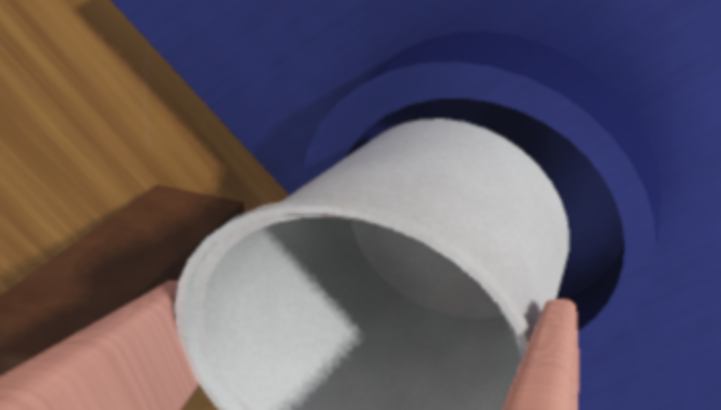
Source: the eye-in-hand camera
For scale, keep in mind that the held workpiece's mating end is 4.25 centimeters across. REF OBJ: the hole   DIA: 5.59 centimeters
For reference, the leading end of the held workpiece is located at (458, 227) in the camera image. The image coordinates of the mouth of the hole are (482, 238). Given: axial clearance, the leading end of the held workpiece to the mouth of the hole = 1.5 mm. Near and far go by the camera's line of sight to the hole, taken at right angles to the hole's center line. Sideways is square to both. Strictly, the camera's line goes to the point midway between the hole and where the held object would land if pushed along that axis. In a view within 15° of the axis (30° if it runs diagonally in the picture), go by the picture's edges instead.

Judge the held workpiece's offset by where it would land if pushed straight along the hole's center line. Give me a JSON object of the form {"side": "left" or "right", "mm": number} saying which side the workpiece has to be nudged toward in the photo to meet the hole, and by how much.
{"side": "right", "mm": 4.8}

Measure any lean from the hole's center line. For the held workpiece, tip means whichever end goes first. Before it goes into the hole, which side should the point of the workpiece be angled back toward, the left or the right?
It should be angled back toward the left.

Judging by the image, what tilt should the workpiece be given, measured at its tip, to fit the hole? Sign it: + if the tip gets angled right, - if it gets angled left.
-2°

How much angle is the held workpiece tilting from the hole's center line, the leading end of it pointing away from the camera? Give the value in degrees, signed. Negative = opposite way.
1
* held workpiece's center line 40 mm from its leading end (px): (374, 348)
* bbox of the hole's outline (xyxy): [335, 98, 623, 351]
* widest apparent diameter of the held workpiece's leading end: 234 px
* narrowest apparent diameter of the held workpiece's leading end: 186 px
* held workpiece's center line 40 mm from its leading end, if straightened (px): (384, 355)
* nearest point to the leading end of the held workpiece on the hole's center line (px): (480, 242)
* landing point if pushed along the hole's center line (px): (460, 224)
